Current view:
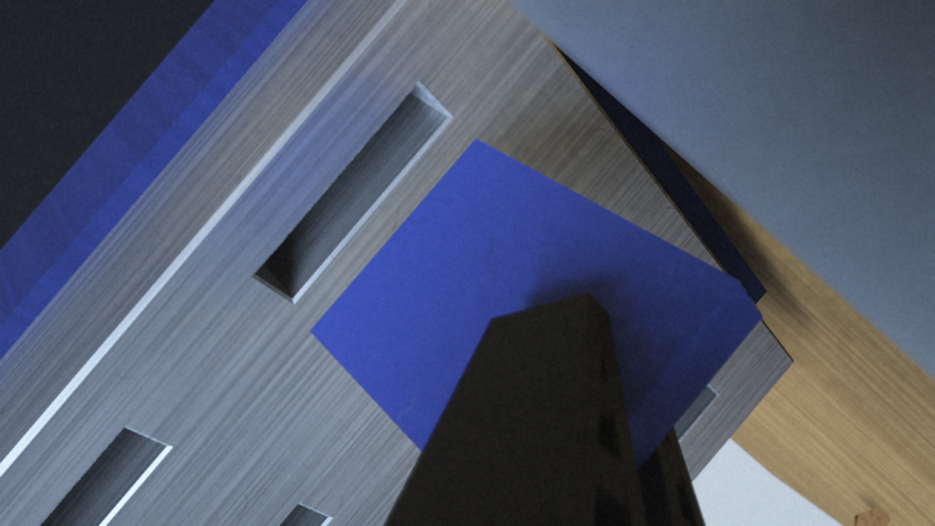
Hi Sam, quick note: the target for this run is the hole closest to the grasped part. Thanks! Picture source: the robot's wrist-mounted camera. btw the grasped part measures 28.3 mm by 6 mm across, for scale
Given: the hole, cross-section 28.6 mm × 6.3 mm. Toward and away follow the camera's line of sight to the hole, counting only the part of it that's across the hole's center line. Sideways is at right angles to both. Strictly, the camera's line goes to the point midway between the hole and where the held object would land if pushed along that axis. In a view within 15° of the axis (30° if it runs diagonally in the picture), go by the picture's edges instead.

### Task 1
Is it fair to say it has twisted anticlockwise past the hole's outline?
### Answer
No
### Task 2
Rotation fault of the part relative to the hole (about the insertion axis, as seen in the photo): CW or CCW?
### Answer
CW
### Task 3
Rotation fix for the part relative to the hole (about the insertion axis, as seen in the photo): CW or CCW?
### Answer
CCW
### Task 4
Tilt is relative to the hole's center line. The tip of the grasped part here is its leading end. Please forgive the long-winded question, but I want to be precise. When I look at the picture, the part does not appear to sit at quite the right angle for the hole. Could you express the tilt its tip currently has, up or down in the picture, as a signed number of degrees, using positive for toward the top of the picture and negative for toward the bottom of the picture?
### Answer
-2.5°
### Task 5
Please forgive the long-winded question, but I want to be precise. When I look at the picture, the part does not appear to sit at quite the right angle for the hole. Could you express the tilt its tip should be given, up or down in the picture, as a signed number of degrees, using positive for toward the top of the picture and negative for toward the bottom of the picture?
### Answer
+2.5°
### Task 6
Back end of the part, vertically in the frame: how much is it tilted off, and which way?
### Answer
2.5°, up
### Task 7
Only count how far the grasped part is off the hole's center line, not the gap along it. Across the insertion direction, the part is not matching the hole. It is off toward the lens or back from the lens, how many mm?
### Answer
Back from the lens, 4 mm.
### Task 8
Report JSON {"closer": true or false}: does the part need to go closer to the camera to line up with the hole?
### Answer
{"closer": true}
